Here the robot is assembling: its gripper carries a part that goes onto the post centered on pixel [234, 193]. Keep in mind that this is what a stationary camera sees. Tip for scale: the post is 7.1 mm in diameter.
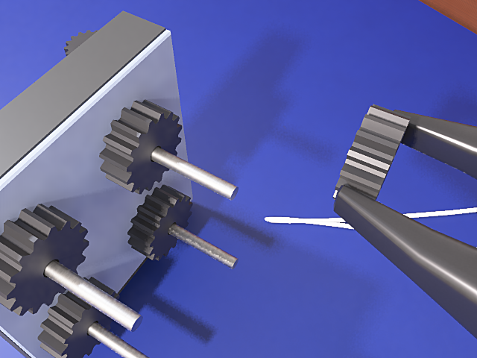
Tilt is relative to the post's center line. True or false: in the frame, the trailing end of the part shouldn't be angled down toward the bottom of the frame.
False
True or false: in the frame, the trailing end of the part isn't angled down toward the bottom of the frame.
True
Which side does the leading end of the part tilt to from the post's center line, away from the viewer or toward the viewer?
Toward
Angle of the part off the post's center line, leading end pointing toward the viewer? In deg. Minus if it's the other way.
+2
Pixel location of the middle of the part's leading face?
(353, 152)
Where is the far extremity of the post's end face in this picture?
(236, 194)
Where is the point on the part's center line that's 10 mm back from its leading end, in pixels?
(375, 161)
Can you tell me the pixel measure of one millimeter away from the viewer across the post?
0.7
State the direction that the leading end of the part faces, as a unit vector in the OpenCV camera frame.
[-0.88, -0.38, 0.27]
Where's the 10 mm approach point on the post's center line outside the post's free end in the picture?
(253, 202)
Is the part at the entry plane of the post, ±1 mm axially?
No
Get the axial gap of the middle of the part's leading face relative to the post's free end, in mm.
41.3 mm
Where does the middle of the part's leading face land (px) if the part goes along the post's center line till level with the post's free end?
(270, 116)
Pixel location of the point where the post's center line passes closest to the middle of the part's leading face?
(314, 234)
